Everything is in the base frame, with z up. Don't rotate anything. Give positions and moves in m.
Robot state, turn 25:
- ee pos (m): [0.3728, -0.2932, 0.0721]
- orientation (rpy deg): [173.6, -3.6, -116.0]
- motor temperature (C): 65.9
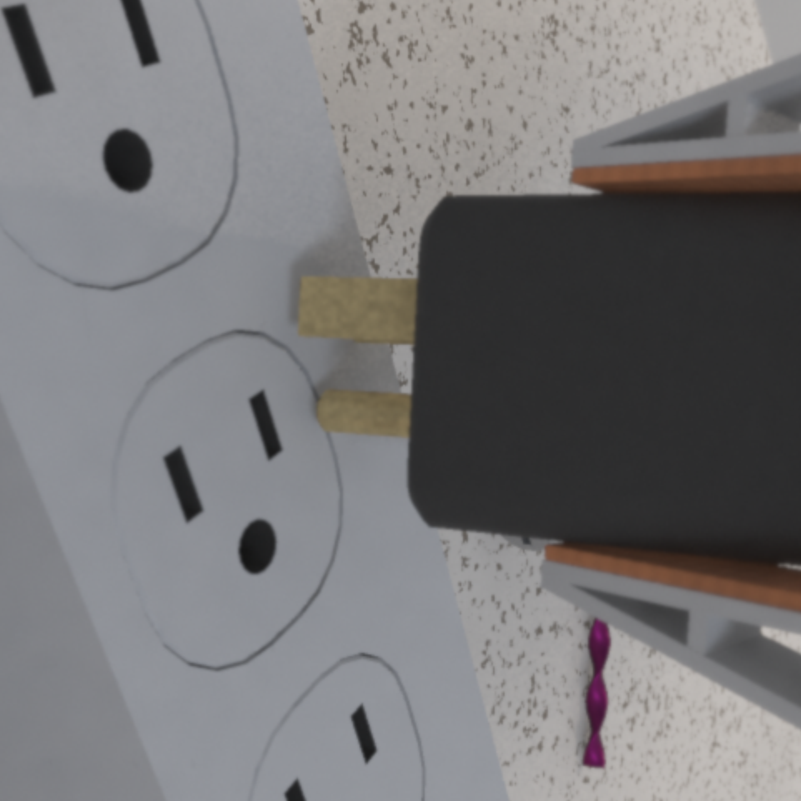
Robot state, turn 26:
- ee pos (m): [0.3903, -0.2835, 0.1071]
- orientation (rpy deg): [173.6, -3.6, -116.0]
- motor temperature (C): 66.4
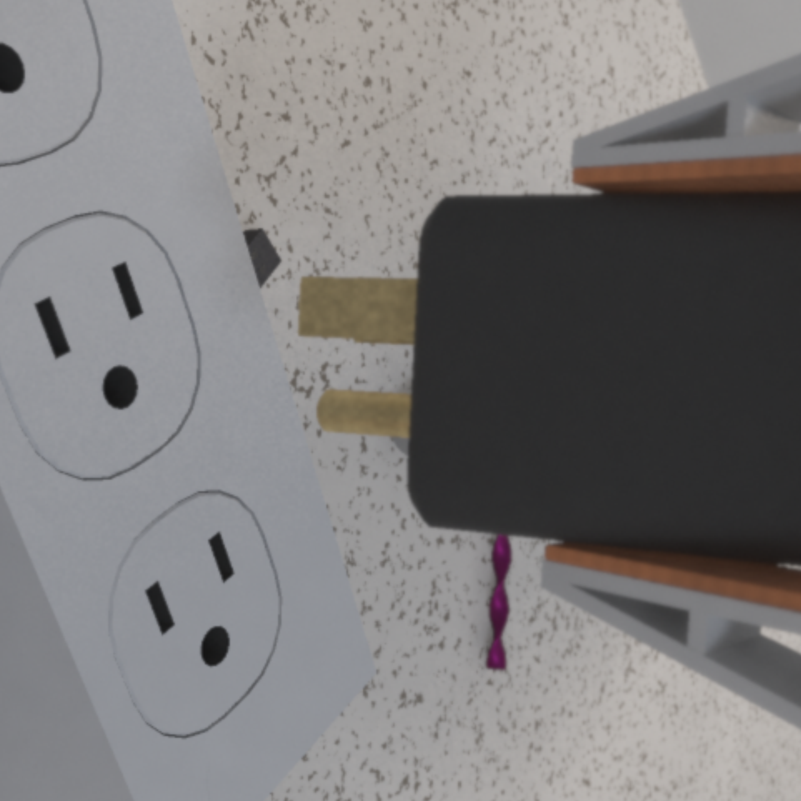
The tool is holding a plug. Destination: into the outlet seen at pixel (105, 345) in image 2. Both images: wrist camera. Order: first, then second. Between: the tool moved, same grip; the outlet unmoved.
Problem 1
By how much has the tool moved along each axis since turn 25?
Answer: [0.0175, 0.0097, 0.0350]

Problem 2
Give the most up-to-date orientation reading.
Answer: [173.6, -3.6, -116.0]

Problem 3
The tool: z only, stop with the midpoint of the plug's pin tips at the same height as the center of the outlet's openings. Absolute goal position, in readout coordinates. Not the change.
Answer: [0.3903, -0.2835, 0.0708]
